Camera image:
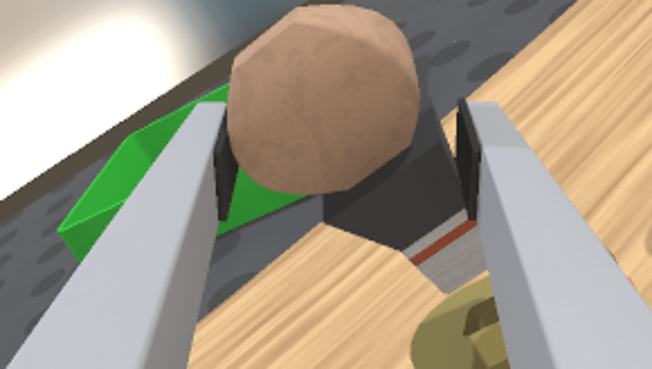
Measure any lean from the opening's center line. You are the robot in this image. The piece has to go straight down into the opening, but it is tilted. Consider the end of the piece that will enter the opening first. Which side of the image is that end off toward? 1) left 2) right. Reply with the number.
2
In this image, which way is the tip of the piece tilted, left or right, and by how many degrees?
Right, 11 degrees
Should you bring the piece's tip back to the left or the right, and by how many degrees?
The left, 11°
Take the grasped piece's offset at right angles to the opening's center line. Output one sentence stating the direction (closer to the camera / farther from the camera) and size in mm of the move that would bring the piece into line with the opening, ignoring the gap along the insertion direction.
Move it 1.9 mm closer to the camera.
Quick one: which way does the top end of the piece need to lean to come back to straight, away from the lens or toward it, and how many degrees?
Away from the lens, 4°
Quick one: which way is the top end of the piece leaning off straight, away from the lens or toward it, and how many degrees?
Toward the lens, 4°
